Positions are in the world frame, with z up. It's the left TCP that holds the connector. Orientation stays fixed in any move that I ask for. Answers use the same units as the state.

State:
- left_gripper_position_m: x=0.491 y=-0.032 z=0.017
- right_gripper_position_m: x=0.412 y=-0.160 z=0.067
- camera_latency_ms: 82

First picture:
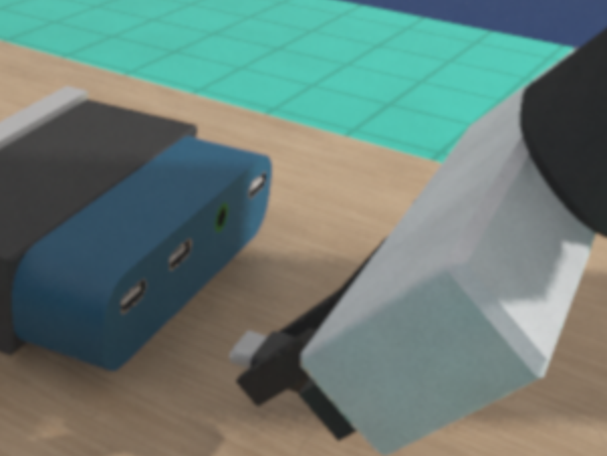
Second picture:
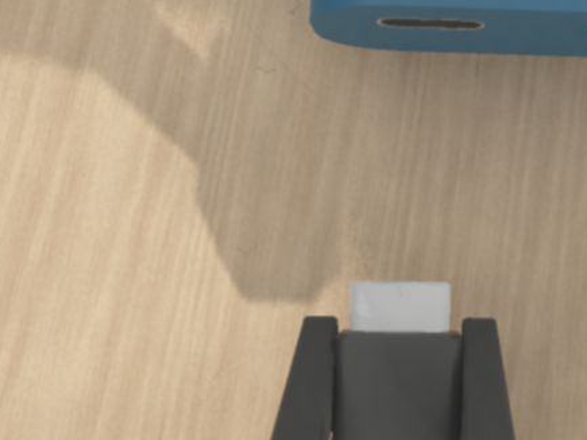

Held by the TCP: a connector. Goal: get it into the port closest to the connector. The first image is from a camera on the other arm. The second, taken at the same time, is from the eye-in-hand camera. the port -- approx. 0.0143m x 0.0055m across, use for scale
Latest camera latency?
82 ms
